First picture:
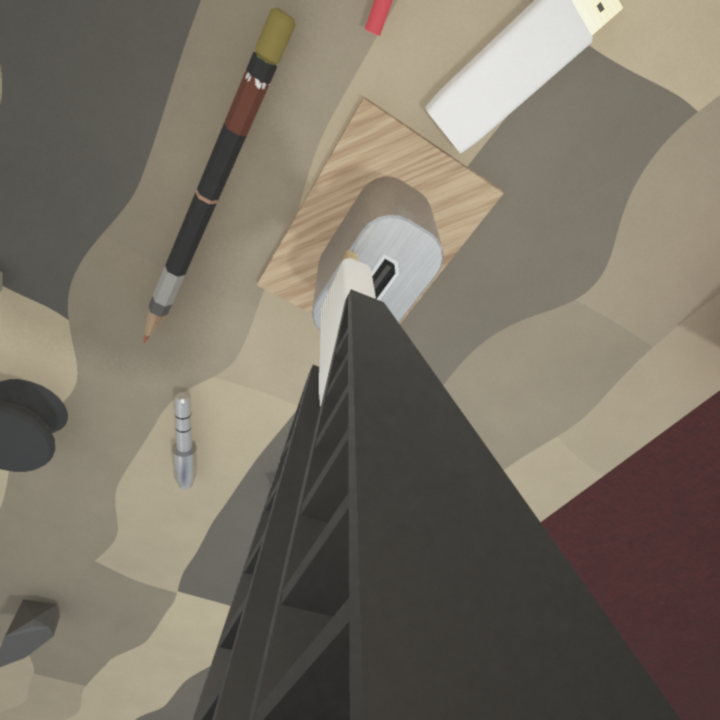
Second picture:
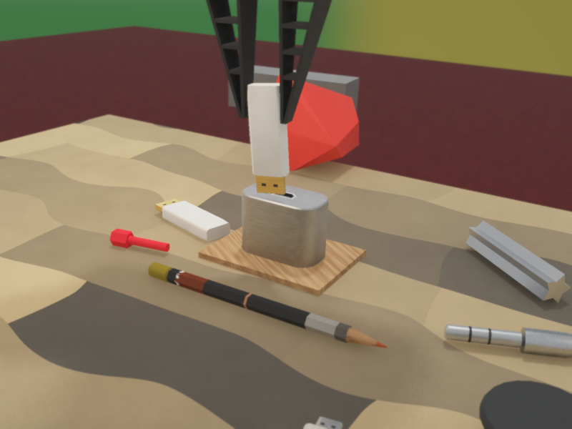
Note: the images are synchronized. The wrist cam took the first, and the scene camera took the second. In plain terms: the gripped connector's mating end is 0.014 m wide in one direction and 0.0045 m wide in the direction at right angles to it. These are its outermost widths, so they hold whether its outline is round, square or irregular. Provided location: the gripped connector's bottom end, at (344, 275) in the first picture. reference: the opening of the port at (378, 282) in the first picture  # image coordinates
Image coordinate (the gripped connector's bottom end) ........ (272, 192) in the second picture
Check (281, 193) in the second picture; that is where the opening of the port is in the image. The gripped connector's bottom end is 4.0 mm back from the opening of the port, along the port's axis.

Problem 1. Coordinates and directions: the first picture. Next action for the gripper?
Swing the gripped connector's back end 3° to the left and 5° further from the camera, pivoting on its tip. Roll it 8° clockwise, as seen from its back end. Move the gripped connector 9.1 mm to the right and 4.5 mm further from the camera. Then guide it straight in.
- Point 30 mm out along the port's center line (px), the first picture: (381, 345)
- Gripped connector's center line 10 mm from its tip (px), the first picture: (345, 291)
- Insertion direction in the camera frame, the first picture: [0.00, -0.60, 0.80]
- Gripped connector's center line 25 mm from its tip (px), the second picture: (269, 140)
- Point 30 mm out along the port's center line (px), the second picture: (282, 134)
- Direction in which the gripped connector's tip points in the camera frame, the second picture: [0.05, 0.93, 0.35]
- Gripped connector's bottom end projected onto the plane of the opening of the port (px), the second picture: (272, 200)
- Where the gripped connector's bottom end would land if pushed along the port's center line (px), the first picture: (344, 268)
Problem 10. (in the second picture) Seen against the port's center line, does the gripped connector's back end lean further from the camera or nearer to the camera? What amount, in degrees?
3° further
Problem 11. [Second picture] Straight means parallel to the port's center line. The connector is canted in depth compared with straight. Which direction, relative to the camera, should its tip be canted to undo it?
Away from the camera
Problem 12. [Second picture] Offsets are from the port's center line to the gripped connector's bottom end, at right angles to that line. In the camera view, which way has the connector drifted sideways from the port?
To the left
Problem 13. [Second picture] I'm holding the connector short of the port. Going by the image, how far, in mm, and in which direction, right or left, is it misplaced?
4.3 mm, left
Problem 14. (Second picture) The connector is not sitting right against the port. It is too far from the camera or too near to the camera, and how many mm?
Too near to the camera, by 9.1 mm.
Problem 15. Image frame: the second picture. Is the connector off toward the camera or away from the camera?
toward the camera
